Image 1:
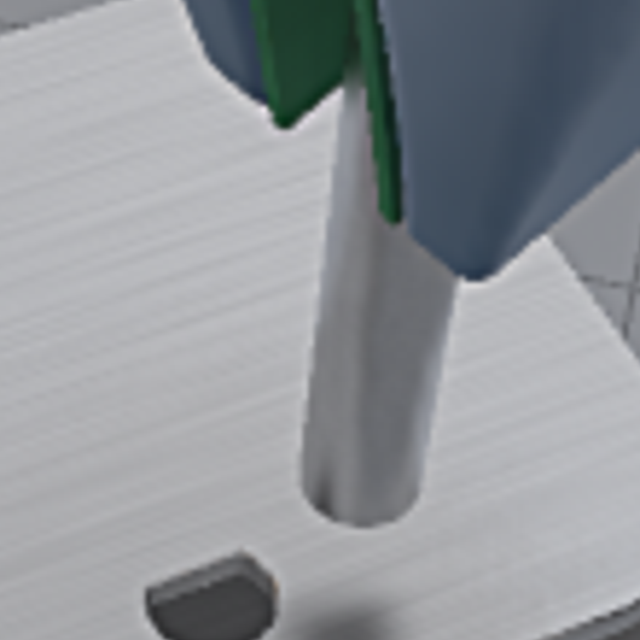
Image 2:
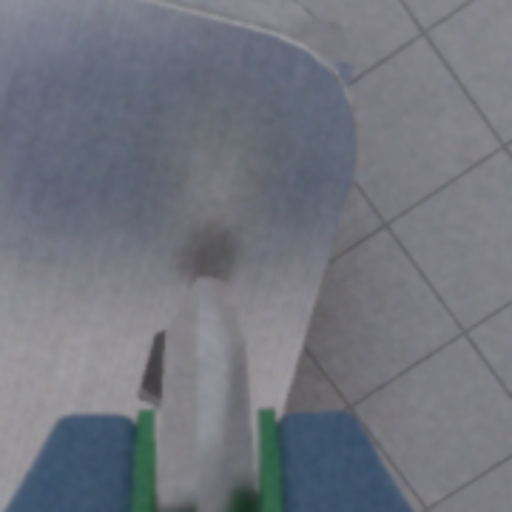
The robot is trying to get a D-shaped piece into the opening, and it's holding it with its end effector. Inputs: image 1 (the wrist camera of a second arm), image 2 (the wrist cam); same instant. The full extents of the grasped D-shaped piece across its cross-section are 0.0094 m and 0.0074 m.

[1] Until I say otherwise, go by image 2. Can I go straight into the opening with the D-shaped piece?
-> No. Roll the D-shaped piece 14° counterclockwise, as seen from its rear end. Shift the D-shaped piece 3.0 mm left and 11.5 mm away from the camera. Then slide it straight in.
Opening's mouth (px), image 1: (211, 598)
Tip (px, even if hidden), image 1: (359, 482)
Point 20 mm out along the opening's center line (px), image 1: (220, 425)
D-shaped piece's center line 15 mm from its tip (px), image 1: (379, 347)
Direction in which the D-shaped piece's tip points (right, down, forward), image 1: [-0.05, 0.48, 0.88]
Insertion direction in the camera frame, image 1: [-0.04, 0.49, 0.87]
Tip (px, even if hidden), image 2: (202, 313)
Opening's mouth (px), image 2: (172, 371)
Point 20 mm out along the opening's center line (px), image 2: (165, 457)
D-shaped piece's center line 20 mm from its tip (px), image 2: (202, 398)
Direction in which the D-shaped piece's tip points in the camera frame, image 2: [-0.01, -0.19, 0.98]
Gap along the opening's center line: 8.7 mm
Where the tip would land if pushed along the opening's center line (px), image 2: (204, 283)
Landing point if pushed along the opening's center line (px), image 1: (350, 554)
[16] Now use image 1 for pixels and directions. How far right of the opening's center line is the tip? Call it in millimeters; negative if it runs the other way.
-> 10.6
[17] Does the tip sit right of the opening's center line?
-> Yes
